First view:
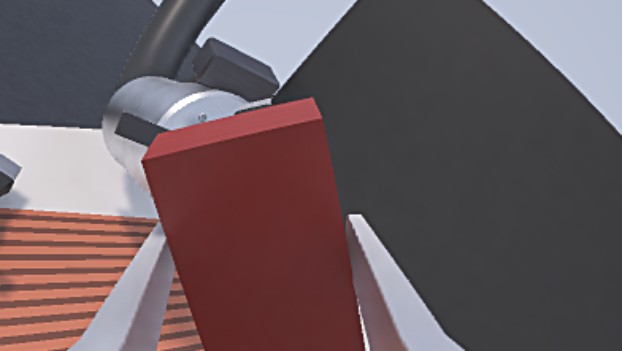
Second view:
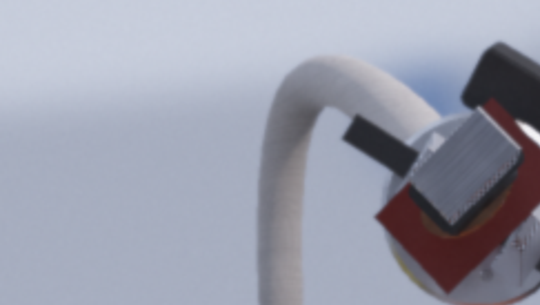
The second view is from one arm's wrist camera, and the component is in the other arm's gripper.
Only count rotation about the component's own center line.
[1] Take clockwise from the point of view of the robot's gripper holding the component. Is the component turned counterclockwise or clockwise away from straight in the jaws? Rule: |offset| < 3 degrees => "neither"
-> counterclockwise
